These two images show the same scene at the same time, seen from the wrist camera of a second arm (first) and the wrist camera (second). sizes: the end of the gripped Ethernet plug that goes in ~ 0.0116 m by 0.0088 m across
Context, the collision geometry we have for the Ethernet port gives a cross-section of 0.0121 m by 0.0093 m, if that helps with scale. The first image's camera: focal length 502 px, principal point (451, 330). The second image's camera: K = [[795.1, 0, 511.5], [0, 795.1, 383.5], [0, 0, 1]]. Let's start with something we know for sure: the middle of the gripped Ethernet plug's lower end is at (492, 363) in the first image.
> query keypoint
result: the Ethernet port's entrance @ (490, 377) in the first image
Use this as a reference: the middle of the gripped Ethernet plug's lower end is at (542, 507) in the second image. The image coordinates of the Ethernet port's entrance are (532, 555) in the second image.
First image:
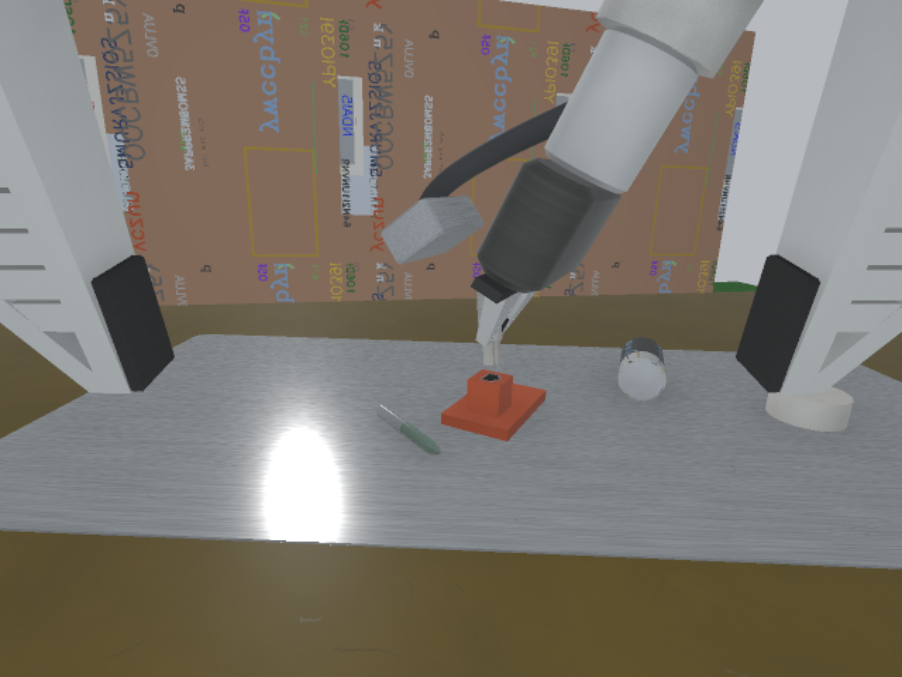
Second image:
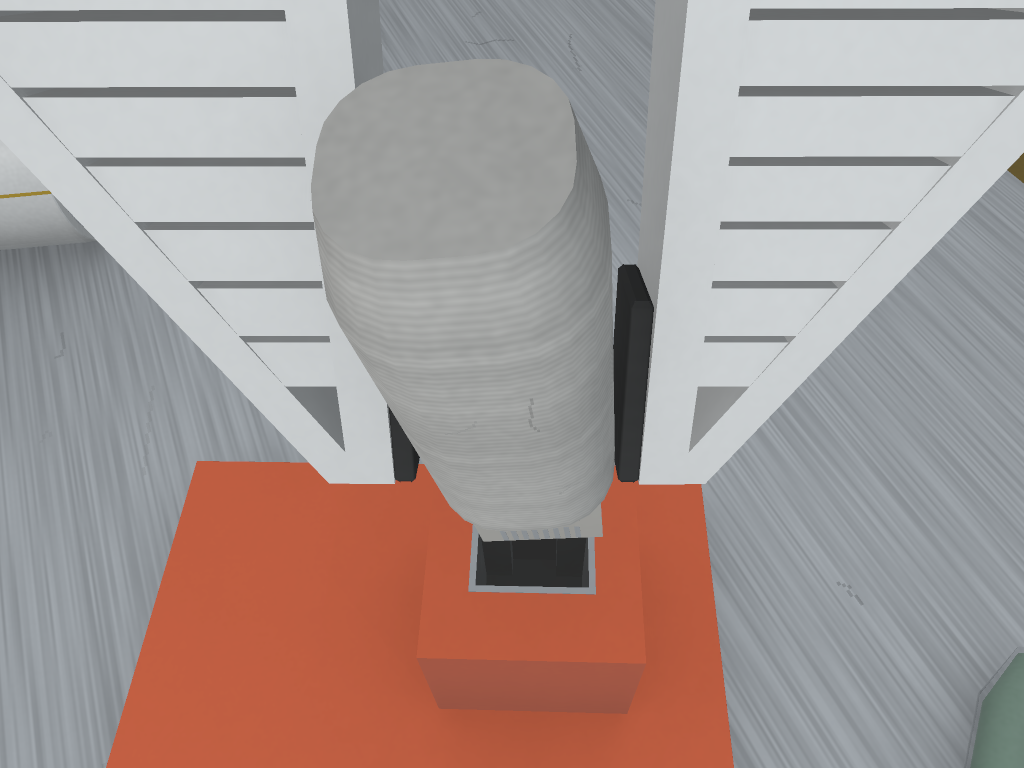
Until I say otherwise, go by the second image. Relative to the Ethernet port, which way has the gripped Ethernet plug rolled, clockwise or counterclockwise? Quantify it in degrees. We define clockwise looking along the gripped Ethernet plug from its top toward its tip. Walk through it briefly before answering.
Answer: Across its tip, its midline runs from (484, 509) to (601, 504)
Matched to the Ethernet port, that would run from (484, 508) to (601, 506)
So it's rolled about 2° counterclockwise
So: 2° counterclockwise
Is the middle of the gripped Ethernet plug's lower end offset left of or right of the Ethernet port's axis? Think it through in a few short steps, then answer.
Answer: Tip at (542, 507), Ethernet port at (532, 555)
Gap along the axis ≈ 9.9 mm
Pushed straight in, it lands at (542, 547)
Its miss has a component of 9.5 px right
Scale that way ≈ 9.2 px/mm
Offset = 9.5 / 9.2 = 1.0 mm
So: Right
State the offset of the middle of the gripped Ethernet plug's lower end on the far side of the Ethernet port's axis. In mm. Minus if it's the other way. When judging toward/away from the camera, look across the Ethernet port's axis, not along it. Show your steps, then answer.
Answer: The second image: tip at (542, 507), Ethernet port at (532, 555)
The first image: tip at (492, 363), Ethernet port at (490, 377)
Let g be the gap along the axis, d the offset away from the second image's camera, and s the offset to the right in the second image
s ≈ 1.0 mm
In the second image it looks 4.6 mm out along the axis: 0.39 g + 0.92 d - 0.01 s = 4.6
In the first image it looks 8.8 mm out along the axis: 0.94 g - 0.13 d - 0.33 s = 8.8
Solving: g = 9.8 mm, d = 0.8 mm
So: +0.8
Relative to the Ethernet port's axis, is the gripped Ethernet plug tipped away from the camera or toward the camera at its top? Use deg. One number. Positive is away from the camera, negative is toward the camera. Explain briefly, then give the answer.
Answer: Tip at (542, 507)
30 mm back along its center line: (502, 365)
If it were straight, that would be at (542, 310)
The difference has a component of 50.8 px toward the camera
At about 11.79 px/mm, that's 50.8 / 11.79 = 4.3 mm
Its top leans asin(4.3 / 30) = 8° that way, so its tip points away from the camera
So: -8
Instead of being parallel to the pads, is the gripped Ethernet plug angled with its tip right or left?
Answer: Right
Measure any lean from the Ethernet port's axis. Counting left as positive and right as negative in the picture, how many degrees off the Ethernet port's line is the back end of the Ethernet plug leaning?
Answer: 5°
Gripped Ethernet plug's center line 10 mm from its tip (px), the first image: (491, 348)
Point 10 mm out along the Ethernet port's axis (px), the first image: (491, 363)
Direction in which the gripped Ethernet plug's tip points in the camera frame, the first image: [0.06, 0.99, 0.12]
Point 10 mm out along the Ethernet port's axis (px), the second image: (531, 514)
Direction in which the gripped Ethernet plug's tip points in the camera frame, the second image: [0.12, 0.45, 0.89]
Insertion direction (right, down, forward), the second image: [0.03, 0.57, 0.82]
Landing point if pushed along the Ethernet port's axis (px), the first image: (491, 378)
